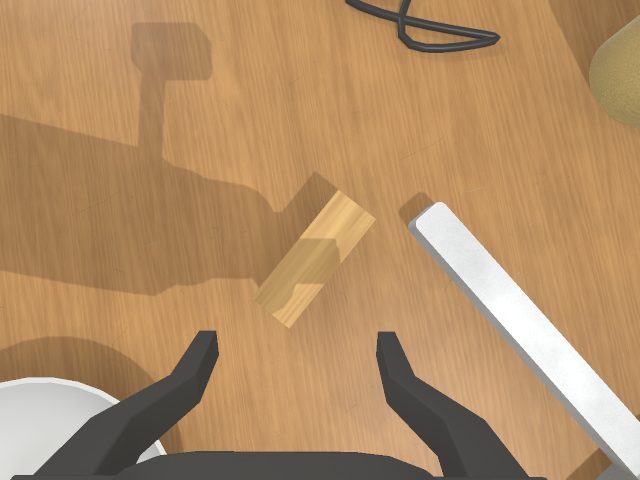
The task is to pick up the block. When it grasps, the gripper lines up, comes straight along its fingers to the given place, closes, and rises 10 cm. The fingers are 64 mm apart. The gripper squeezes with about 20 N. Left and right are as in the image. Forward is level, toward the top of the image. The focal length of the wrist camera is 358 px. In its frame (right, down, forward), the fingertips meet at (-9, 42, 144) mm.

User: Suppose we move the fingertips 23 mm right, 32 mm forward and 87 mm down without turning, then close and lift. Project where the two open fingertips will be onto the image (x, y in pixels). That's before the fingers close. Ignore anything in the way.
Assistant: (292, 264) and (390, 264)

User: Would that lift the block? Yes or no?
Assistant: No
